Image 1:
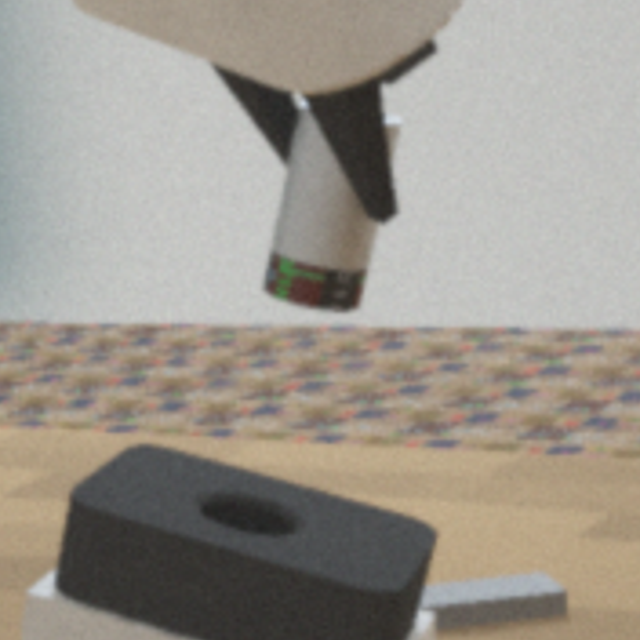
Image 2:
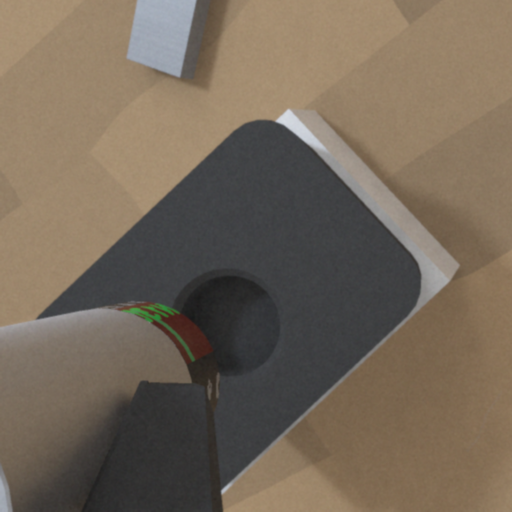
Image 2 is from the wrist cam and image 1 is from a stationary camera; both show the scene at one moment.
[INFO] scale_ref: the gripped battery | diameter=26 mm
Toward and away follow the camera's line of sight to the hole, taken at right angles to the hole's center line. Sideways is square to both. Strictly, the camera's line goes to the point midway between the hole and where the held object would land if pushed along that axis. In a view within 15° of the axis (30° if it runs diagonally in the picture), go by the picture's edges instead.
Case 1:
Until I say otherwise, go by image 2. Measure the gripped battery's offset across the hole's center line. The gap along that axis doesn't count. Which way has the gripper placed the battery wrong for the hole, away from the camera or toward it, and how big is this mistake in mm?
Toward the camera, 6.2 mm.

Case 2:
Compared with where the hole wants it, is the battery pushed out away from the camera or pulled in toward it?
Pulled in

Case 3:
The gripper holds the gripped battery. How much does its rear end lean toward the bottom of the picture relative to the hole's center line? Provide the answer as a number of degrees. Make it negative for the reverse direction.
0

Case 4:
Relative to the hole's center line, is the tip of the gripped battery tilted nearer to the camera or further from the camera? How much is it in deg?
0 degrees
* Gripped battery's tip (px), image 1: (310, 298)
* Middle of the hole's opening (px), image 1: (249, 513)
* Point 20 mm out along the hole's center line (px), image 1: (263, 446)
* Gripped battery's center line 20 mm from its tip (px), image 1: (326, 225)
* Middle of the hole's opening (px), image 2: (227, 327)
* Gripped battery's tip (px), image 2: (139, 381)
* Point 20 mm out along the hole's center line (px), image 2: (199, 339)
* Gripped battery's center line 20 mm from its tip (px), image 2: (67, 417)
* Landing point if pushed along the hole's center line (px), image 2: (252, 326)
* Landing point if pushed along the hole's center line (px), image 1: (262, 522)

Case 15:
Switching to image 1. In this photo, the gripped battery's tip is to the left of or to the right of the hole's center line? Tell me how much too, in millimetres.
4.0 mm right

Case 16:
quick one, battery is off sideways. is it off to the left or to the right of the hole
to the right
